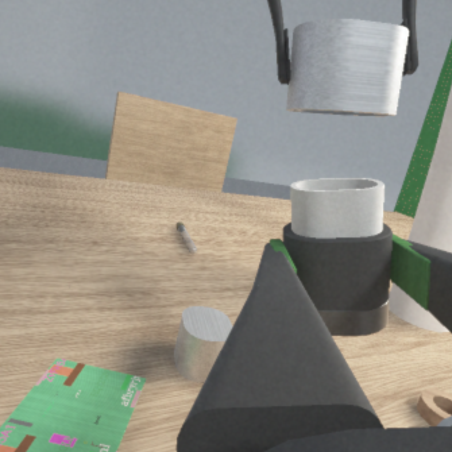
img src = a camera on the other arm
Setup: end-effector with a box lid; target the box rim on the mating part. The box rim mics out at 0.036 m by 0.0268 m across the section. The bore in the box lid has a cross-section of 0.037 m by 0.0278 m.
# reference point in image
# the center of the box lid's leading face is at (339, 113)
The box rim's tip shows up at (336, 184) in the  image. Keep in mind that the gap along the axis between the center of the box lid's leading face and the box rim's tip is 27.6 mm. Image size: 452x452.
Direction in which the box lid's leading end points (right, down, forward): [-0.06, 0.97, 0.24]
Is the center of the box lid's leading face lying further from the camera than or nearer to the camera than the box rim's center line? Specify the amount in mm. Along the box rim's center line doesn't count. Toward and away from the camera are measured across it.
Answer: Unclear from this view: probably between 0.0 mm and 13.0 mm further. I'd look again from closer, or from another side.
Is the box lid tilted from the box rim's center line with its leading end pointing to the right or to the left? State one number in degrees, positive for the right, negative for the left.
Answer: -6.1
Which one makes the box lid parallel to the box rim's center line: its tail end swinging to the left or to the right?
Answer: Left
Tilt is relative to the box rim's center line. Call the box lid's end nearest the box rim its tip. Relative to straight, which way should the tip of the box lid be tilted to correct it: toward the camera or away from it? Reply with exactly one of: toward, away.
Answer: away
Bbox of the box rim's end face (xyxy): [290, 177, 384, 191]
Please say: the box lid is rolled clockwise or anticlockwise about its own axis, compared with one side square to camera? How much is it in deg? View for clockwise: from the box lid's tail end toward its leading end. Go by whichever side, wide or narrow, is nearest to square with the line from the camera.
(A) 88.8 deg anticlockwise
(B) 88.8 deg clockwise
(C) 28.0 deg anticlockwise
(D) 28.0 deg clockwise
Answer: C
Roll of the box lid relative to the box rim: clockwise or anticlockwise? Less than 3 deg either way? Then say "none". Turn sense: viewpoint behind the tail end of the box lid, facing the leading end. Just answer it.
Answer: Anticlockwise
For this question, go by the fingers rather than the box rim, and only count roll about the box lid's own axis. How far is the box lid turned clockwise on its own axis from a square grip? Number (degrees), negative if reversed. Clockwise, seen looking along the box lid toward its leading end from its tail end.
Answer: -15.1
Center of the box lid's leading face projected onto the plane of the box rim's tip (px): (338, 182)
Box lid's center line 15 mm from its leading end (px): (344, 72)
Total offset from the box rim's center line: 3.4 mm
